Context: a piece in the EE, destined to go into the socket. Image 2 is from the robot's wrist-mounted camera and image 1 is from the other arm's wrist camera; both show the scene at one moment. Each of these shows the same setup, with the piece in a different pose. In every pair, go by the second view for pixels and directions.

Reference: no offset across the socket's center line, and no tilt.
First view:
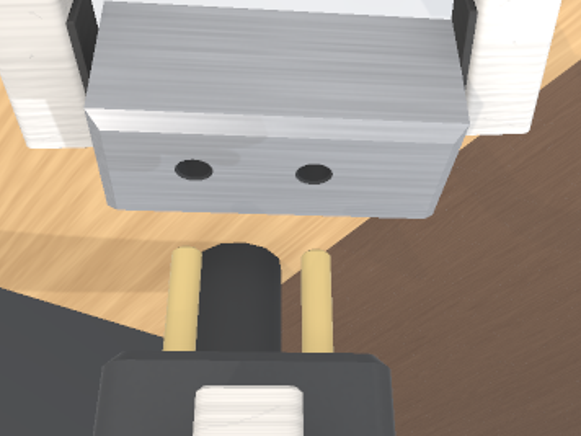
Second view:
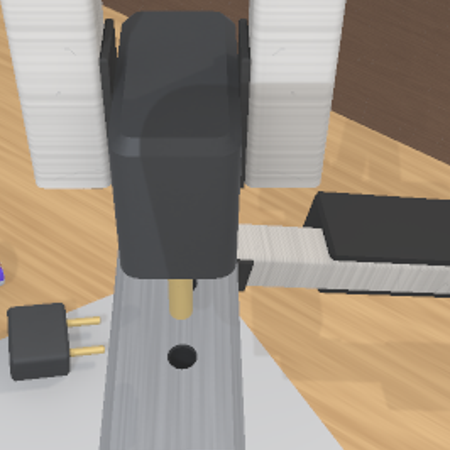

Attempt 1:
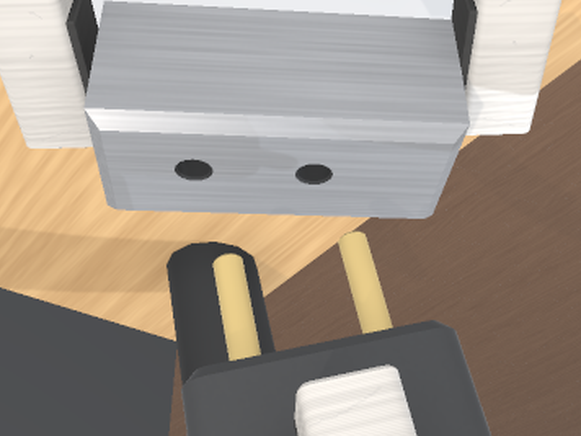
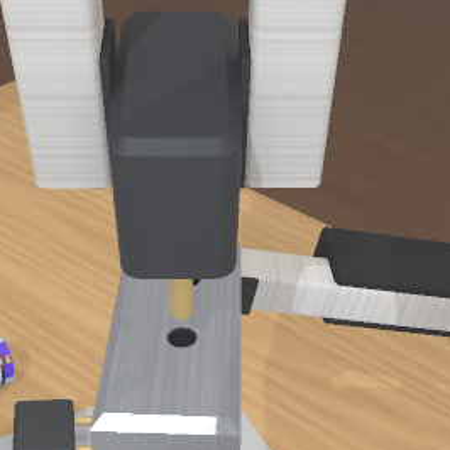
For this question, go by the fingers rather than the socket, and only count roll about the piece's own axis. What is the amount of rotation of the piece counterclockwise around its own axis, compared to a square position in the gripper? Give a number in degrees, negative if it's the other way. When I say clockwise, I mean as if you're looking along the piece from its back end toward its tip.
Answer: 0
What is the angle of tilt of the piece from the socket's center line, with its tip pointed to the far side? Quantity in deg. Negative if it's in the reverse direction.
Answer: 12
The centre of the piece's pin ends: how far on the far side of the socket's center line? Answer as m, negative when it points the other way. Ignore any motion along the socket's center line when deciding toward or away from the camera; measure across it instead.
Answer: -0.0056
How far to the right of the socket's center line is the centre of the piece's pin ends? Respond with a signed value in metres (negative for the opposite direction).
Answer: -0.0006
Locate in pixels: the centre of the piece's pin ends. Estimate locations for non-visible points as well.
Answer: [181, 273]
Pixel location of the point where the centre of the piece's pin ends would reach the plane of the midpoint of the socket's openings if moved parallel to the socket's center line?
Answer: [182, 324]
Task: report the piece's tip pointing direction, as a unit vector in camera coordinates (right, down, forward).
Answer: [-0.01, 0.71, 0.70]
